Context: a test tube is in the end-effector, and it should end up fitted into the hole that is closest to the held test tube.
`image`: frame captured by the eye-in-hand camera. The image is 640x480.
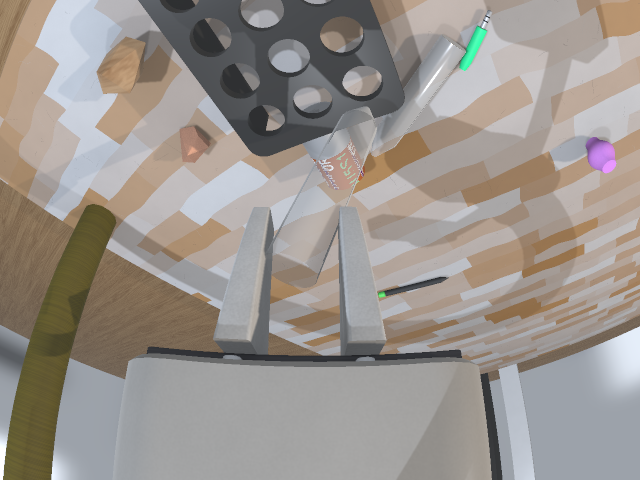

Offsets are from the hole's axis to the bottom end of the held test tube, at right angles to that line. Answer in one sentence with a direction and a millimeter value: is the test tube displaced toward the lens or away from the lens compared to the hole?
It is displaced 10.4 mm away from the lens.
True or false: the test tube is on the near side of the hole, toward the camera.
False
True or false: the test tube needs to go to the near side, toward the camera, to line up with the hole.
True
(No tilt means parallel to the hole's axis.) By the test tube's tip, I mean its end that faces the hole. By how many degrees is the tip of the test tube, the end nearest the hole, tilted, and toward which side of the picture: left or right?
19° to the right
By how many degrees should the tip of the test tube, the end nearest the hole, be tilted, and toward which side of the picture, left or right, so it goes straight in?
19° to the left
